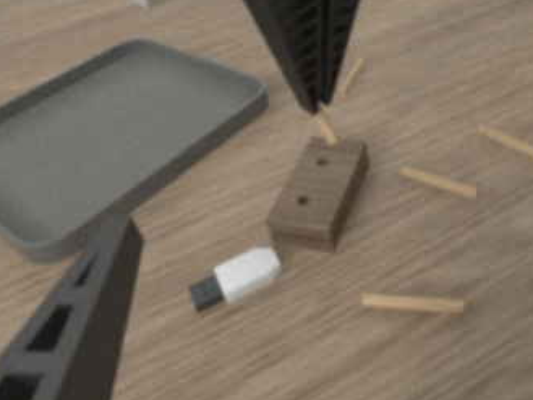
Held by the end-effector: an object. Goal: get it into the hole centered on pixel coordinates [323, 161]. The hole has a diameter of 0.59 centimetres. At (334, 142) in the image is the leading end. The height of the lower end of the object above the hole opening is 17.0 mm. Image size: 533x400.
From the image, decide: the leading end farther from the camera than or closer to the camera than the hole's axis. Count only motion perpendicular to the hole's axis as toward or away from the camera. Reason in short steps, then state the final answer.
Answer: Leading end at (334, 142), hole at (323, 161)
Gap along the axis ≈ 17.0 mm
Pushed straight in, it lands at (339, 170)
Its miss has a component of 11.8 px closer to the camera
Scale that way ≈ 1.38 px/mm
Offset = 11.8 / 1.38 = 8.6 mm
=> Closer
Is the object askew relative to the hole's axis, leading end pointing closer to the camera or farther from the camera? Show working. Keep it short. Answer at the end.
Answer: If it were straight, the object would be seen about 51° from end-on
It's seen about 76° from end-on
Its top leans 76 - 51 = 25° farther from the camera, so its leading end points closer to the camera
=> Closer
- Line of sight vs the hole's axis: 50°
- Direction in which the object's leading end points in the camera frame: [0.45, 0.87, 0.22]
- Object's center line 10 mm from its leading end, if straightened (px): (331, 125)
